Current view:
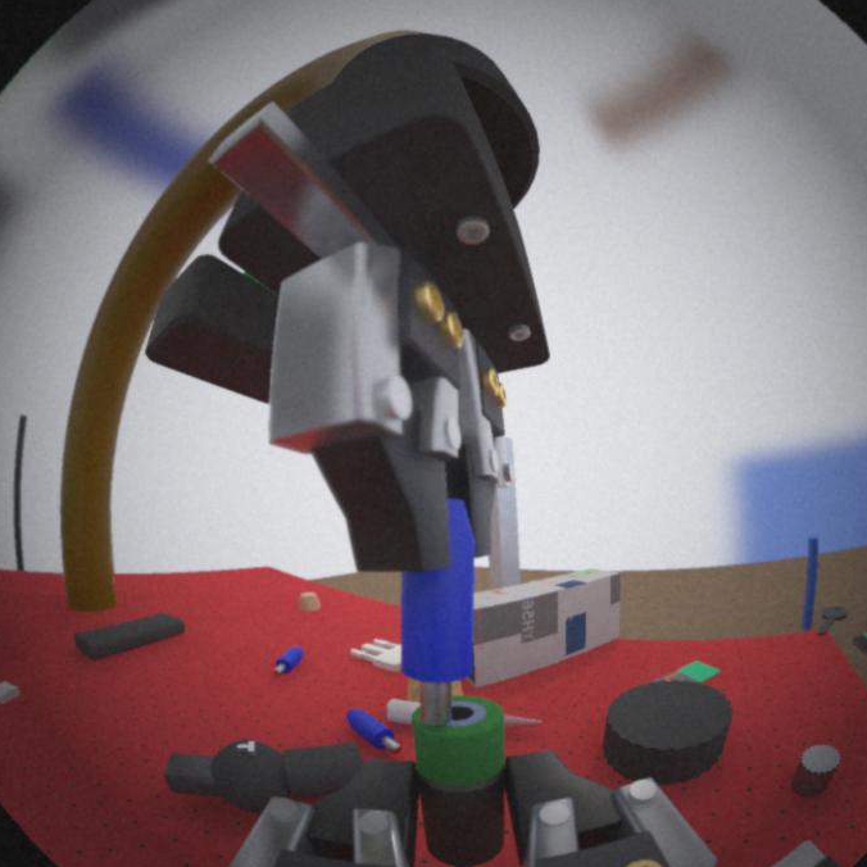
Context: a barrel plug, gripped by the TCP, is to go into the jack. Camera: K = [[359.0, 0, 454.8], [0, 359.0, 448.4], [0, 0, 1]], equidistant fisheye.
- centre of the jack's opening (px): (457, 713)
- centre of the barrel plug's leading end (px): (435, 721)
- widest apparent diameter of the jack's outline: 33 px
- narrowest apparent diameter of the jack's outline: 14 px
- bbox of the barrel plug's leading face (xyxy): [425, 717, 446, 727]
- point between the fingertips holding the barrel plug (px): (436, 562)
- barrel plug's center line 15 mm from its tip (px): (436, 648)
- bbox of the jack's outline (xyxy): [441, 706, 474, 720]
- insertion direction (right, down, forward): [0.05, 0.97, -0.24]
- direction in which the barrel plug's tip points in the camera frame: [-0.02, 0.97, -0.23]
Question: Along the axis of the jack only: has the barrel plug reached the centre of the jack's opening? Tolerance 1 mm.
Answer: yes
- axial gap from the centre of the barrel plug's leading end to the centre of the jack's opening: 0 mm
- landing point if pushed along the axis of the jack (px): (436, 723)
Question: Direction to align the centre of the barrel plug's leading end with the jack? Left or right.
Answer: right
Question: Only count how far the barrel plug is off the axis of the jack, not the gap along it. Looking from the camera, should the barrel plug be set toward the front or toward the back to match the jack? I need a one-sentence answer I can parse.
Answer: It should be set toward the back.
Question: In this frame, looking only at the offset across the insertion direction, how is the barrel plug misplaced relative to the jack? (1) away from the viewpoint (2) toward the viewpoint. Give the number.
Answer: 2
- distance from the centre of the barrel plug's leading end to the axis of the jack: 5 mm
